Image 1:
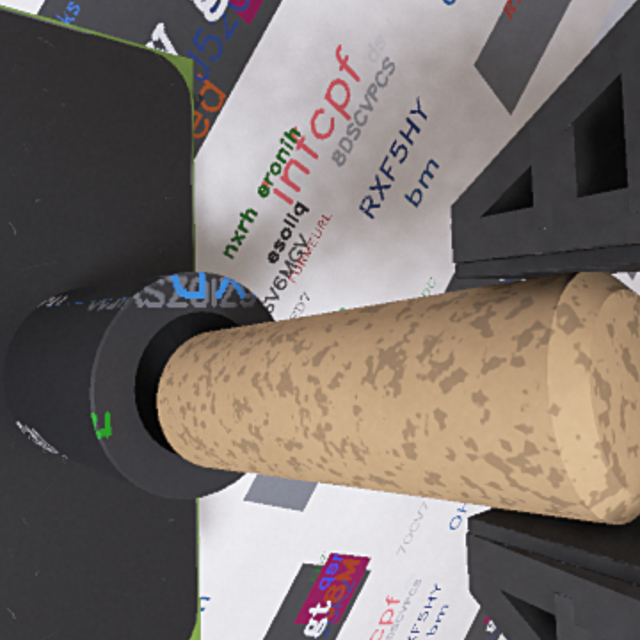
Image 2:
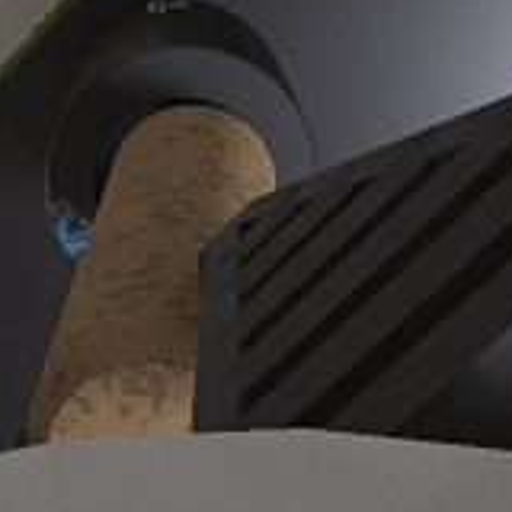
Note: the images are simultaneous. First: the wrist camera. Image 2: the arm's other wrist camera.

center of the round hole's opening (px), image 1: [202, 383]
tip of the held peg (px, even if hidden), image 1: [212, 398]
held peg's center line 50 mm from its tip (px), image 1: [498, 393]
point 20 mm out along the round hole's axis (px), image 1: [281, 392]
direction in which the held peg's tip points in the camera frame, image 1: [-0.66, 0.14, 0.74]
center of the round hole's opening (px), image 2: [181, 185]
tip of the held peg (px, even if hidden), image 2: [193, 179]
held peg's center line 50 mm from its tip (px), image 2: [166, 377]
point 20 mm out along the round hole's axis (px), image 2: [182, 235]
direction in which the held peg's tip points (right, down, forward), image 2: [0.10, -0.44, 0.89]
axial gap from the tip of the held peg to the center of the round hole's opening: 3 mm
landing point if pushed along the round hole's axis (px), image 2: [193, 173]
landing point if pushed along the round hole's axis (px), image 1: [202, 396]
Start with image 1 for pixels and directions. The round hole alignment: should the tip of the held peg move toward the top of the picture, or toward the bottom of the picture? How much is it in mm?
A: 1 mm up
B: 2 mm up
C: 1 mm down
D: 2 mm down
B
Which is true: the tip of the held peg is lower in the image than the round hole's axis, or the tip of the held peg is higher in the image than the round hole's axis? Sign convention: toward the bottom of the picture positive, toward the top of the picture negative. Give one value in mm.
2
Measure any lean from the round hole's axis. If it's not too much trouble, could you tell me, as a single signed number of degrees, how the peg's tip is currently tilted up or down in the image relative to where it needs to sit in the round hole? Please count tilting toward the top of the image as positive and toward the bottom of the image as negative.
-4.9°
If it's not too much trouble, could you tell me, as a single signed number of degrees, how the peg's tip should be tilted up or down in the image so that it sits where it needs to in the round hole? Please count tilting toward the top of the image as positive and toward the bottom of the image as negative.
+4.9°
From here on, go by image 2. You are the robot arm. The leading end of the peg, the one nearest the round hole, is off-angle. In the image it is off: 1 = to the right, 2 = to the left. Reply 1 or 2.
1
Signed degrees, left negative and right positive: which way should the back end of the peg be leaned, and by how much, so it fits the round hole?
+3.7°
